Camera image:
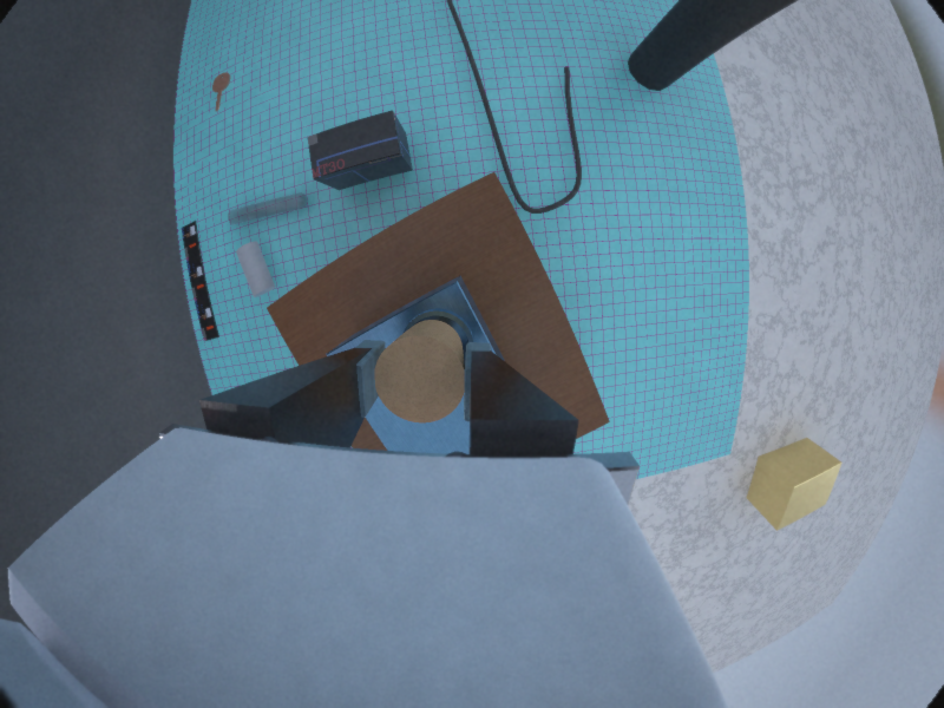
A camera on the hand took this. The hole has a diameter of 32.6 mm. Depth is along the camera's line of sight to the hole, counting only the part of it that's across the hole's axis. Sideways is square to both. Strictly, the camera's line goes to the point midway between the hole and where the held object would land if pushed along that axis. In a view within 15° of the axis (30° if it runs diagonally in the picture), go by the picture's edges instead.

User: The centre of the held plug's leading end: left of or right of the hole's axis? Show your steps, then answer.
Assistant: Leading end at [432, 349], hole at [436, 347]
Gap along the axis ≈ 6.3 mm
Pushed straight in, it lands at [433, 346]
Its miss has a component of 3.5 px left
Scale that way ≈ 1.99 px/mm
Offset = 3.5 / 1.99 = 1.8 mm
So: Left
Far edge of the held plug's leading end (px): [421, 376]
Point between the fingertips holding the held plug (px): [425, 363]
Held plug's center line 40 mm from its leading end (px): [420, 377]
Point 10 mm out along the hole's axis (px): [434, 353]
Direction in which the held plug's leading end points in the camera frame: [0.00, -0.27, 0.96]
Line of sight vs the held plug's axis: 16 deg
